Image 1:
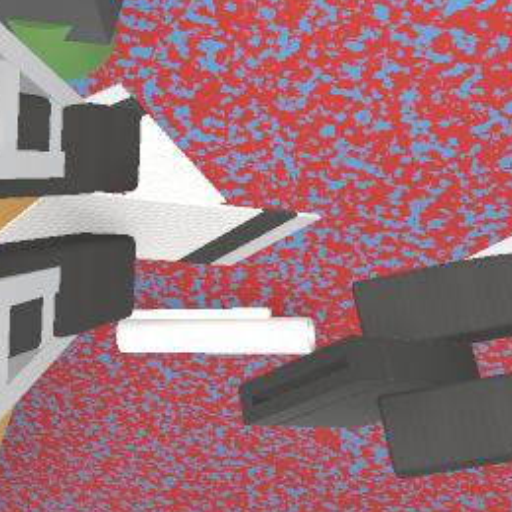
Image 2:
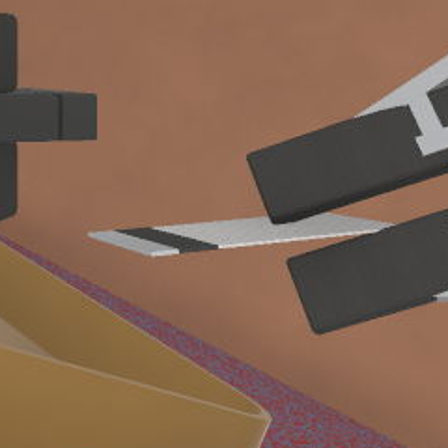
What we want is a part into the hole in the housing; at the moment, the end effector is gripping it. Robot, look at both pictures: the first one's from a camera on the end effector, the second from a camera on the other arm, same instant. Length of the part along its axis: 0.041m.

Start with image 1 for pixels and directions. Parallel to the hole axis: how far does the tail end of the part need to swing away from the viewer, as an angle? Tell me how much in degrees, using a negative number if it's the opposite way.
0

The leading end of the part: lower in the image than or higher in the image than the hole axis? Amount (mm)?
19.8 mm higher

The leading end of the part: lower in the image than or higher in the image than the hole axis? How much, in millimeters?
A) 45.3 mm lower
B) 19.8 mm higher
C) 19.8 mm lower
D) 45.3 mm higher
B

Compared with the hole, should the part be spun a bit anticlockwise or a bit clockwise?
anticlockwise

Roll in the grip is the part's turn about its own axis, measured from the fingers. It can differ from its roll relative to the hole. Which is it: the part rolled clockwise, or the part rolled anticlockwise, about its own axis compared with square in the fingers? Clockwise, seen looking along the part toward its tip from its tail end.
anticlockwise

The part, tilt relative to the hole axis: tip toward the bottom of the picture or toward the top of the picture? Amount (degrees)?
2° up

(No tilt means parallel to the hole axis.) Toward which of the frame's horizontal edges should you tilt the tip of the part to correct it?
Toward the bottom edge
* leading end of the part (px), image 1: (272, 241)
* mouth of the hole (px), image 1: (295, 382)
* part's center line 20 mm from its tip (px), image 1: (157, 231)
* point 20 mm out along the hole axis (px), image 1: (182, 376)
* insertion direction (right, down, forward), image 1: [0.87, 0.14, 0.48]
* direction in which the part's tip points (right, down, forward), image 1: [0.87, 0.11, 0.49]
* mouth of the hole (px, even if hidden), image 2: (60, 111)
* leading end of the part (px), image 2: (117, 243)
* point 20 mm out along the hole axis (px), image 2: (182, 109)
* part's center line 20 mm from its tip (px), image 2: (240, 231)
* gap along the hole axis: 5.8 mm
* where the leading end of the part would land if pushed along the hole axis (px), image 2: (79, 246)
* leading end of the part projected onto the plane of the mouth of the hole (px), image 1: (303, 245)
